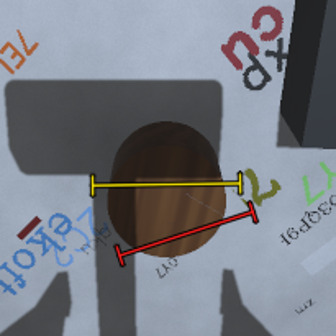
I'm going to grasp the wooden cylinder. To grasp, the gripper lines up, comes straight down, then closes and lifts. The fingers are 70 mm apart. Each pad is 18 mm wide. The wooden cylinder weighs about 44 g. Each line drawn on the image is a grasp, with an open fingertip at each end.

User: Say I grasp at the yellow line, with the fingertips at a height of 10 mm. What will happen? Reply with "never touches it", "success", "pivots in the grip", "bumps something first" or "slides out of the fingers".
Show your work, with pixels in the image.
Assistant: Open fingertips: (92, 185) and (240, 183)
Way in: clear.
The fingers overlap it by 24 mm from their tips.
Width at the pads: 52 mm
Once gripped, the pads press on it head-on.
Weight: about 44 g
Center of mass: (166, 189), 0 mm horizontally from the middle of where it's gripped
The pads can hold that.
Answer: success
